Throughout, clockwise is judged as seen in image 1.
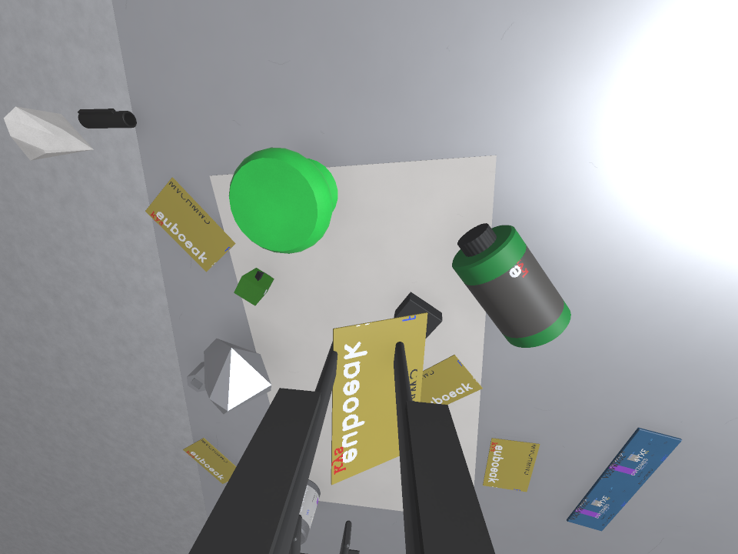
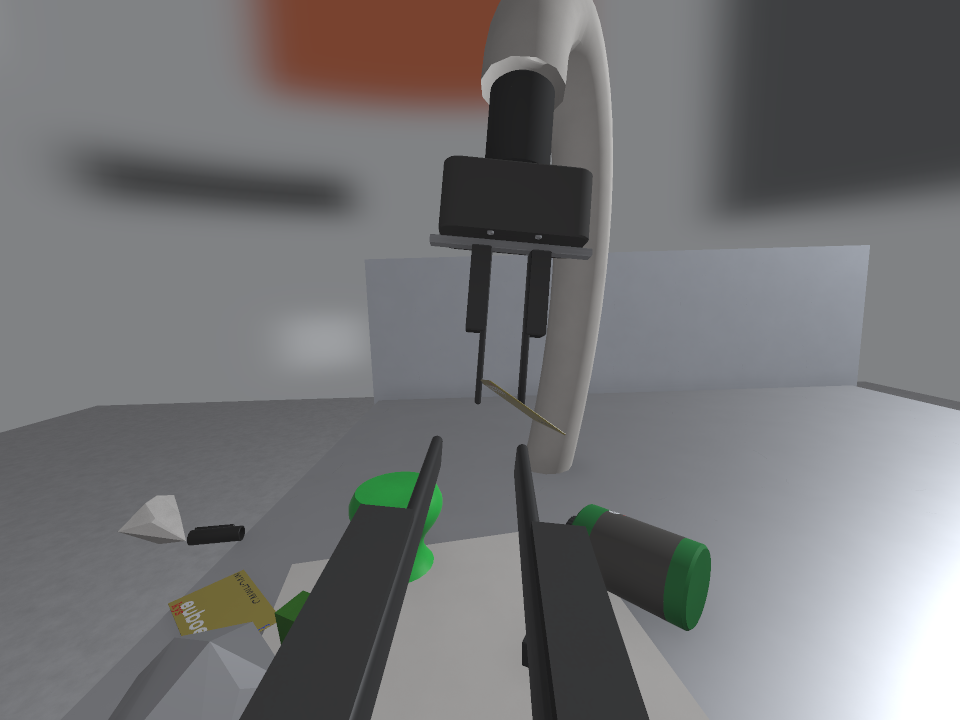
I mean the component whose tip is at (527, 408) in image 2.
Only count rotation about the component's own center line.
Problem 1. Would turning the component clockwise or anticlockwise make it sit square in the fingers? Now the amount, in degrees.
clockwise, 31°
